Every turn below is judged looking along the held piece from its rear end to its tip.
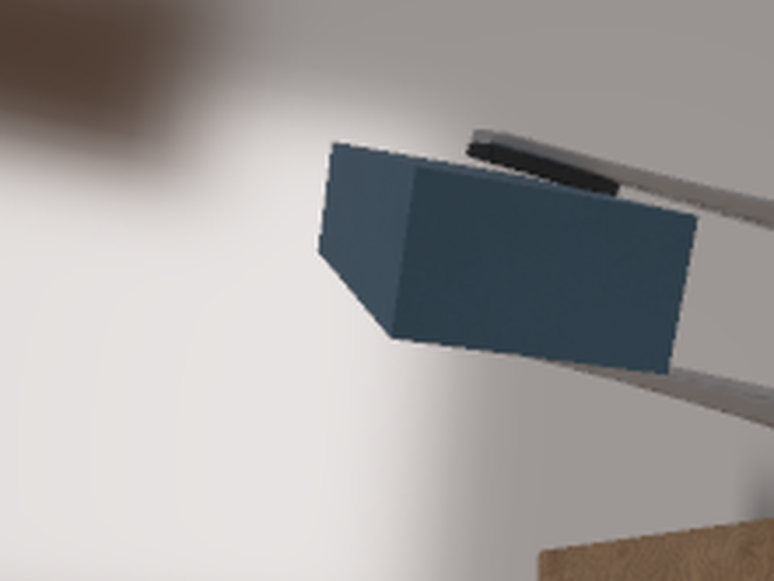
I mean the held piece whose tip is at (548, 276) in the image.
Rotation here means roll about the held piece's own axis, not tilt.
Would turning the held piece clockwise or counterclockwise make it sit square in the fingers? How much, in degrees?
6° counterclockwise

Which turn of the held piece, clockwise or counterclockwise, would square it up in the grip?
counterclockwise
